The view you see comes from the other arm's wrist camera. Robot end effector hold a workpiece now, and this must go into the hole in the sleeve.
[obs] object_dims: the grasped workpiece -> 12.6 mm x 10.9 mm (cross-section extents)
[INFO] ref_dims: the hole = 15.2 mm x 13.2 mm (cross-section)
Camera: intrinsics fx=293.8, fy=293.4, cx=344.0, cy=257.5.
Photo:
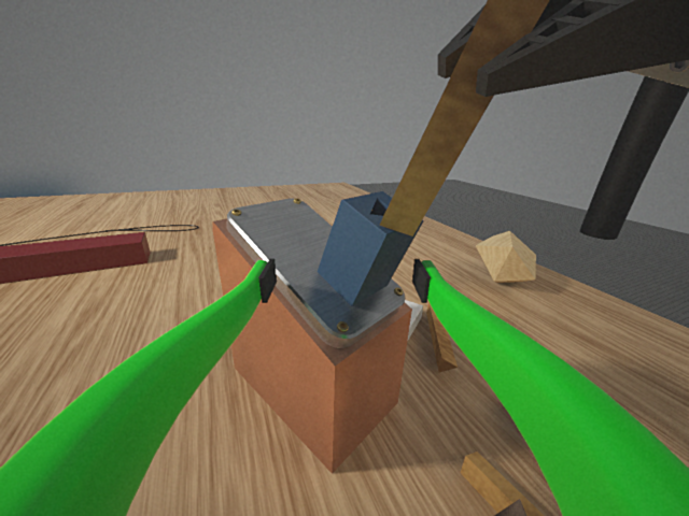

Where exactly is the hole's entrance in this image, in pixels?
(384, 210)
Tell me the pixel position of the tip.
(395, 225)
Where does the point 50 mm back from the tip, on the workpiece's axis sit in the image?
(477, 67)
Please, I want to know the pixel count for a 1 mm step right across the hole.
2.6
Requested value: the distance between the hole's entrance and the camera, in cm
11.4 cm
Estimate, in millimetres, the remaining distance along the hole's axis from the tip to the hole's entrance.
0.3 mm
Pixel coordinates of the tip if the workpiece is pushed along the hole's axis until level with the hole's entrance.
(394, 226)
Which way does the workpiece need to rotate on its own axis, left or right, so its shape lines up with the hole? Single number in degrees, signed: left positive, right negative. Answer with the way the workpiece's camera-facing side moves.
-18
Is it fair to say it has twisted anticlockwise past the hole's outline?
No
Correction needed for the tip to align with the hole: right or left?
Left
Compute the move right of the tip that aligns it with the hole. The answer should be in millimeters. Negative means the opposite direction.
-6.1
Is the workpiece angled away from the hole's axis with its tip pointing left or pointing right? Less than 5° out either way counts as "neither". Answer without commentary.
neither
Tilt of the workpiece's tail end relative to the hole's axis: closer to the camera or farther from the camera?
Farther
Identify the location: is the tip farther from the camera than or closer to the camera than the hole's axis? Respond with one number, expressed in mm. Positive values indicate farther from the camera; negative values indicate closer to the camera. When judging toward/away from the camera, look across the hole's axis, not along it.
-8.2
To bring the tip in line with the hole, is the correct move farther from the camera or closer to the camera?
Farther
